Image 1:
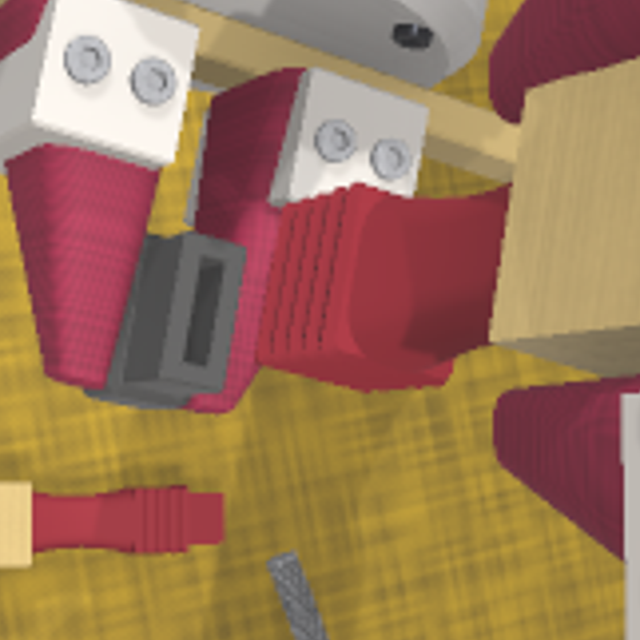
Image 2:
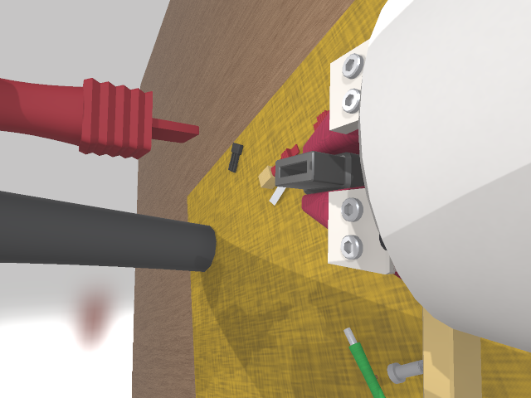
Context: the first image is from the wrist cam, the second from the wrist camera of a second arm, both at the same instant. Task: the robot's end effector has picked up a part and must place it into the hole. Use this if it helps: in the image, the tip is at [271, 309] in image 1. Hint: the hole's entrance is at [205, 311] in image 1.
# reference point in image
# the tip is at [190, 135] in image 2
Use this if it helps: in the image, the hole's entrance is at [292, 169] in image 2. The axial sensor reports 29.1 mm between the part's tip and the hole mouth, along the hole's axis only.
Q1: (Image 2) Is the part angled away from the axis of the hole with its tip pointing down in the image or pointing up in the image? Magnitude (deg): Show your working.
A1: Tip at [190, 135]
30 mm back along its center line: [39, 111]
If it were straight, that would be at [40, 107]
The difference has a component of 4.3 px down in the image
At about 5.28 px/mm, that's 4.3 / 5.28 = 0.8 mm
Its rear end leans asin(0.8 / 30) = 2° that way, so its tip points up in the image
Final answer: Up, 2°

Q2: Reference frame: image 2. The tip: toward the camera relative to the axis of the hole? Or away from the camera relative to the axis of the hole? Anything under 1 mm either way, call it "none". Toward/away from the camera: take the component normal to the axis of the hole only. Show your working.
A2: Image 2: tip at [190, 135], hole at [292, 169]
Image 1: tip at [271, 309], hole at [205, 311]
Let g be the gap along the axis, d the offset away from image 2's camera, and s the offset downward in image 2
s ≈ -4.6 mm
In image 2 it looks 26.0 mm out along the axis: 0.8 g + 0.6 d + 0.02 s = 26.0
In image 1 it looks 6.2 mm out along the axis: 0.42 g - 0.55 d + 0.72 s = 6.2
Solving: g = 29.0 mm, d = 4.8 mm
Final answer: Away

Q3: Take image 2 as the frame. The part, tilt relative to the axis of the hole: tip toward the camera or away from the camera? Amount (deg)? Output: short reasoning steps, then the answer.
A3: Tip at [190, 135]
30 mm back along its center line: [39, 111]
If it were straight, that would be at [40, 107]
The difference has a component of 0.3 px toward the camera
At about 0.56 px/mm, that's 0.3 / 0.56 = 0.5 mm
Its rear end leans asin(0.5 / 30) = 1° that way, so its tip points away from the camera
Final answer: Away, 1°

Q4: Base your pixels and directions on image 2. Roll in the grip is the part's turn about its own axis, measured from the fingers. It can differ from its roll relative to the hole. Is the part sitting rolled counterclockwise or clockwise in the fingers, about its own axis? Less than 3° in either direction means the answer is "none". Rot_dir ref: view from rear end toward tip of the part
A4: Clockwise

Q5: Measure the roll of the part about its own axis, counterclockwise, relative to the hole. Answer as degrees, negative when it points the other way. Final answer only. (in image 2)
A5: -1
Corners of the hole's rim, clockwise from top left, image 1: [202, 256], [226, 262], [208, 367], [184, 361]
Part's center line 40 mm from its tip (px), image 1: [537, 260]
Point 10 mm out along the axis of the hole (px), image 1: [243, 304]
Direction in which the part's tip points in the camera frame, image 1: [-0.52, 0.06, 0.85]
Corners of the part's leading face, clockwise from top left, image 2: [183, 136], [199, 126], [199, 134], [183, 143]
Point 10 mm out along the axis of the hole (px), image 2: [262, 165]
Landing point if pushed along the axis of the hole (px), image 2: [285, 152]
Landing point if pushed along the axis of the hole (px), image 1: [155, 330]

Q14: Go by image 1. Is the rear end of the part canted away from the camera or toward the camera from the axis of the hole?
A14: Away
